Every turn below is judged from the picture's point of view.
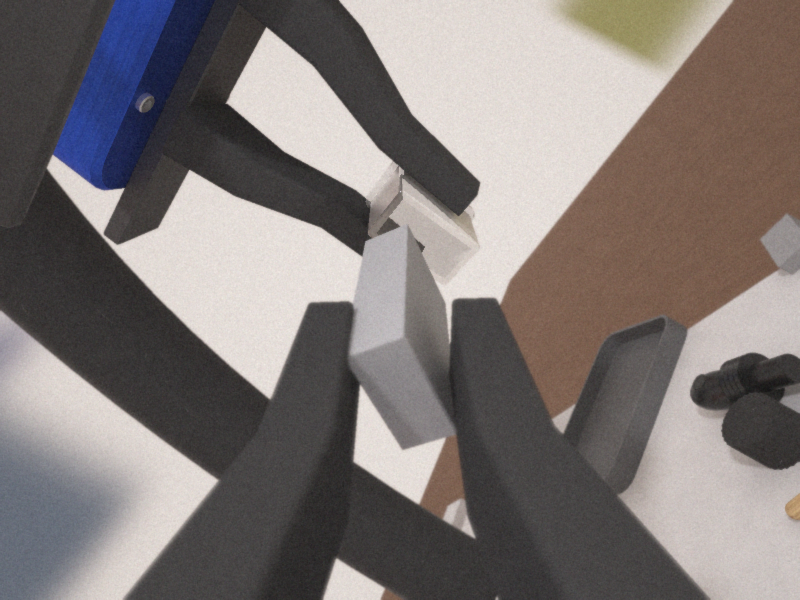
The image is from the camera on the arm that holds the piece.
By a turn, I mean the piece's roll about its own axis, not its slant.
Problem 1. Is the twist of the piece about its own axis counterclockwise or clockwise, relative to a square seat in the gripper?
counterclockwise
